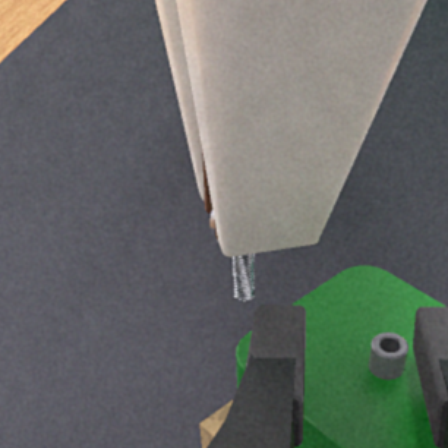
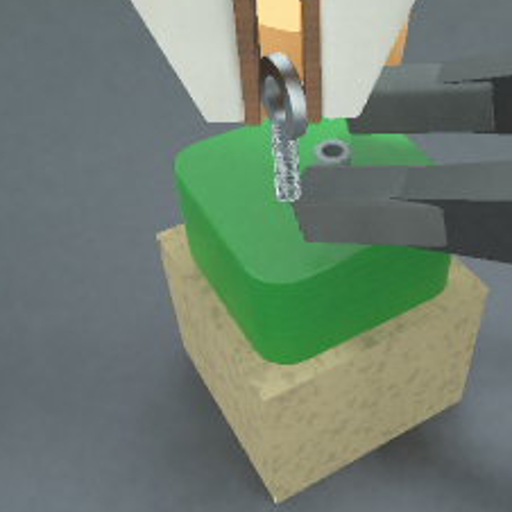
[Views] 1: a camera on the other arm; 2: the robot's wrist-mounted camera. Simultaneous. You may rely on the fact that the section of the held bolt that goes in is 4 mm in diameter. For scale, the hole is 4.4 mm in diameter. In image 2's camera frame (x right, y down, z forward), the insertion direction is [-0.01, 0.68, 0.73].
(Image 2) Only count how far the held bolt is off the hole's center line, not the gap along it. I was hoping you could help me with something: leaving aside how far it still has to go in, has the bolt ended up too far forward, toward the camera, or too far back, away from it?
forward
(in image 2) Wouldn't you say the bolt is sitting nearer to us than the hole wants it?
Yes
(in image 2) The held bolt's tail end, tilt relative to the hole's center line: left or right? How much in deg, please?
0.0 degrees
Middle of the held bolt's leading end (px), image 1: [244, 294]
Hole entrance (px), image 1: [390, 344]
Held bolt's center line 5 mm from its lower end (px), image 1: [244, 275]
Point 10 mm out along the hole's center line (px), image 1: [396, 309]
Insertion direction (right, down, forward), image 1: [-0.05, 0.76, 0.65]
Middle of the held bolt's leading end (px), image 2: [288, 195]
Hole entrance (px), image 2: [332, 149]
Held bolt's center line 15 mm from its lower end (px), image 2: [284, 118]
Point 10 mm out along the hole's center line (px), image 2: [332, 108]
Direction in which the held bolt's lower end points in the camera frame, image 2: [-0.01, 0.68, 0.74]
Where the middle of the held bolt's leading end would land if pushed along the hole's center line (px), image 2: [291, 250]
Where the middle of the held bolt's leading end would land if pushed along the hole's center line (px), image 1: [245, 341]
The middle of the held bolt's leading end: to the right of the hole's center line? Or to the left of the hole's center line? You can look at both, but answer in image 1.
Left
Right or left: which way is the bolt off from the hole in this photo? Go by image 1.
It's off to the left.
